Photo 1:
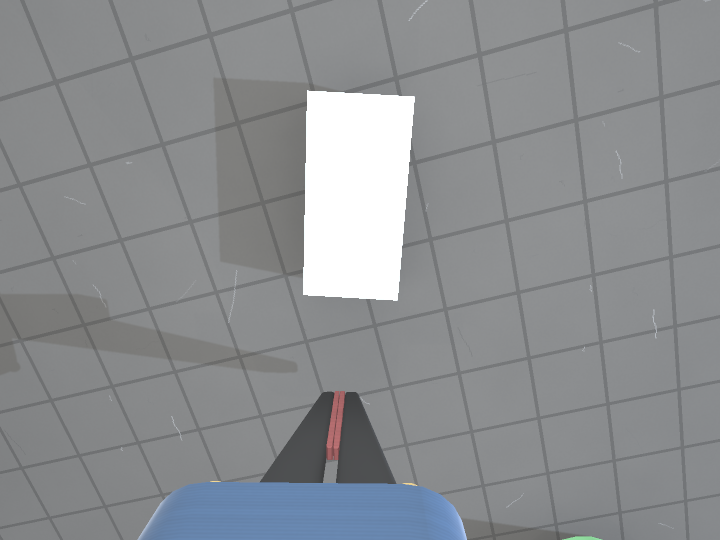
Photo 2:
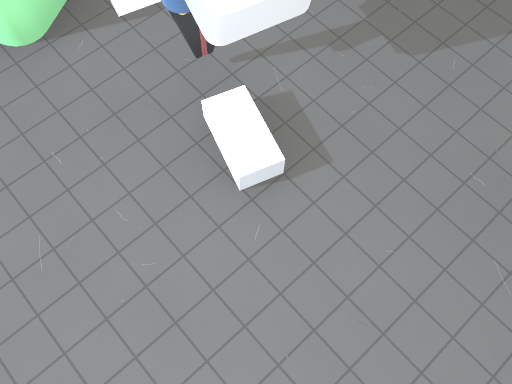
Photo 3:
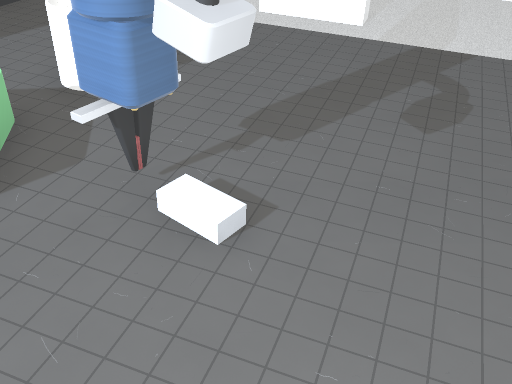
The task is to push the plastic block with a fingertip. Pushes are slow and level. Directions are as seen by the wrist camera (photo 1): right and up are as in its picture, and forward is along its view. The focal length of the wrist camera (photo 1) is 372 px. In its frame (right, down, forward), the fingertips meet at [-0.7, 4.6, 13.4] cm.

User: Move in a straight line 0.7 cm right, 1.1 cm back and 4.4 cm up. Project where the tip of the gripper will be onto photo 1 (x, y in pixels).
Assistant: [358, 273]

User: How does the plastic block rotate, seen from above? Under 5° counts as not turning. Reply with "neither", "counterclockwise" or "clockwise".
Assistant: neither
